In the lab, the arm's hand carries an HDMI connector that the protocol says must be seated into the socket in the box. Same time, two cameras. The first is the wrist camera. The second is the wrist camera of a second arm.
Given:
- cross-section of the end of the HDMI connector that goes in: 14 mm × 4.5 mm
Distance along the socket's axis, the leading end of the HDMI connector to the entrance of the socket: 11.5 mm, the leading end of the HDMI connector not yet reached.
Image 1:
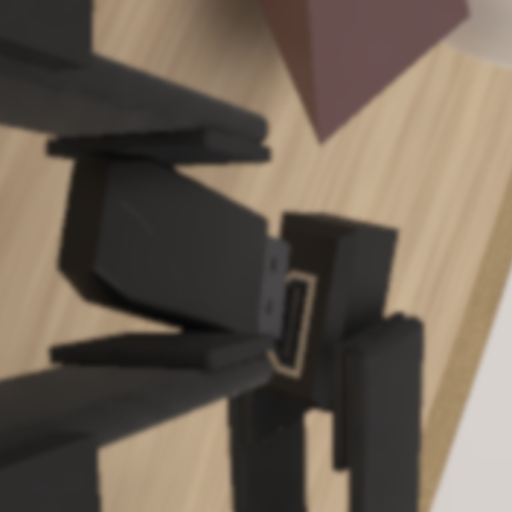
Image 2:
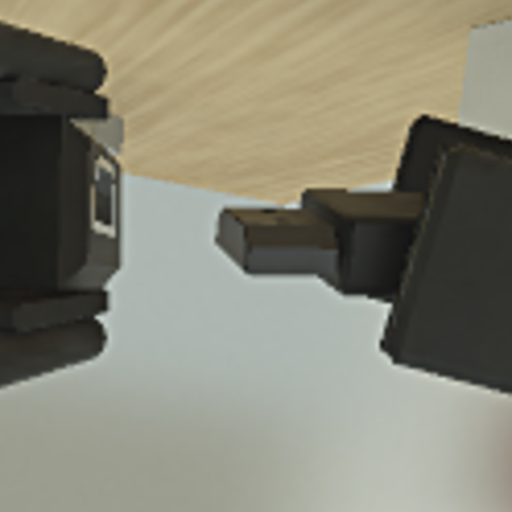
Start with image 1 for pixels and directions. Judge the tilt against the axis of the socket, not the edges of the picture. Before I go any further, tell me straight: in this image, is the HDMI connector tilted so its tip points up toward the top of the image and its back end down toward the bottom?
No
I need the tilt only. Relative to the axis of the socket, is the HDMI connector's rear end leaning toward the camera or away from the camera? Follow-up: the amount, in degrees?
5° toward
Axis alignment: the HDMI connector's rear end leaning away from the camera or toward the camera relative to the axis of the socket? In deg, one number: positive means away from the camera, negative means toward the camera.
-5
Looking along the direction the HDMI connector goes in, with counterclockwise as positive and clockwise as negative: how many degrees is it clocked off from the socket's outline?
13°
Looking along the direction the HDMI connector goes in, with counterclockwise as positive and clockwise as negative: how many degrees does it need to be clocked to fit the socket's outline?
-13°
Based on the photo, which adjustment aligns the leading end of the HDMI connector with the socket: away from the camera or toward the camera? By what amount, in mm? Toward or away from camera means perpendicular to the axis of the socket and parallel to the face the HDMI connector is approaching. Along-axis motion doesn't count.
5 mm away
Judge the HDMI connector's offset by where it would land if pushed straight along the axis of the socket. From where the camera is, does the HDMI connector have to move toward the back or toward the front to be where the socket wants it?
back
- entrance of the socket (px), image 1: (289, 322)
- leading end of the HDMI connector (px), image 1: (272, 291)
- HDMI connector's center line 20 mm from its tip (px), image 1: (196, 261)
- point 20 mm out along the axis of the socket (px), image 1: (213, 333)
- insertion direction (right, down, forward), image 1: [0.41, 0.00, 0.91]
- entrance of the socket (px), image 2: (104, 196)
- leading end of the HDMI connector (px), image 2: (230, 237)
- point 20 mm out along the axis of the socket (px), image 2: (320, 199)
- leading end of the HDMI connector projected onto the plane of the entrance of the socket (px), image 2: (112, 235)
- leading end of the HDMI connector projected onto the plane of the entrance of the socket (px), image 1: (313, 288)
